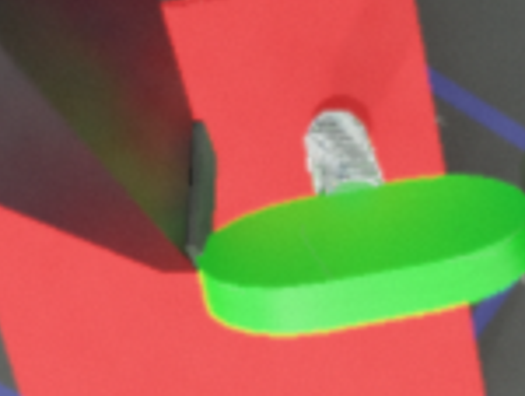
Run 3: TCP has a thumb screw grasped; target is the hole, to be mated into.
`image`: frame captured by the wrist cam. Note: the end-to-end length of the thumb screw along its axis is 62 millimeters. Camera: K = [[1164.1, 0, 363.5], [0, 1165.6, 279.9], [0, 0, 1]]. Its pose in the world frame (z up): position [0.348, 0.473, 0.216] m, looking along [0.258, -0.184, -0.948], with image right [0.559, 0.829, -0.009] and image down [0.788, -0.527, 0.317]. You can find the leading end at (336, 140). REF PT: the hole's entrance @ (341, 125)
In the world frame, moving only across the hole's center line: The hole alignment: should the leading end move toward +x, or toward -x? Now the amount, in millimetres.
-x, 1 mm
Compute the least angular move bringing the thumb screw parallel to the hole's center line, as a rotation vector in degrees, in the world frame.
[2, -8, 0]
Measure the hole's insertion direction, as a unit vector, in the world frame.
[0.00, 0.00, -1.00]
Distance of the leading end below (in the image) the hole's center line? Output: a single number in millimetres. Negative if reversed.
1
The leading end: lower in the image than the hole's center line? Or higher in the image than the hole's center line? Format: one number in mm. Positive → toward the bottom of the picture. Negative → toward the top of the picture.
1
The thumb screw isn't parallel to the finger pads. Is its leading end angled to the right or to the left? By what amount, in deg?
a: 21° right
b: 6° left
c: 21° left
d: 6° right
b
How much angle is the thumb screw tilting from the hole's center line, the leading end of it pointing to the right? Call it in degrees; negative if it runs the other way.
-6
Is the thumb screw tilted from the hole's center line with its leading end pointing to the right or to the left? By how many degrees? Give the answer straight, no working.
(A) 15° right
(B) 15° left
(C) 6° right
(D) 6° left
D
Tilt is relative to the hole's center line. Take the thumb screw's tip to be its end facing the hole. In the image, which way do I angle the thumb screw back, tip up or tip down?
Tip down
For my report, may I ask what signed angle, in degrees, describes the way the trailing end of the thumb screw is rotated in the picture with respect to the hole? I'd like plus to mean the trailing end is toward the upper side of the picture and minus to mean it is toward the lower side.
-5°
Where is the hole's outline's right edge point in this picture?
(372, 125)
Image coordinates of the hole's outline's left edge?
(310, 125)
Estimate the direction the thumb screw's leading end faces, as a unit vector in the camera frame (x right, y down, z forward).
[-0.10, -0.40, 0.91]
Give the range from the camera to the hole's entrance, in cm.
19.4 cm
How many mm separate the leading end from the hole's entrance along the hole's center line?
Unclear when looking along the axis: roughly 1 to 21 mm. A side view would help.
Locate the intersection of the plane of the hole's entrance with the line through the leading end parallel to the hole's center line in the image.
(337, 133)
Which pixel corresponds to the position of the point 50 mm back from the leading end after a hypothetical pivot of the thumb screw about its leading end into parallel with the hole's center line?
(323, 224)
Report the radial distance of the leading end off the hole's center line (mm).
1 mm
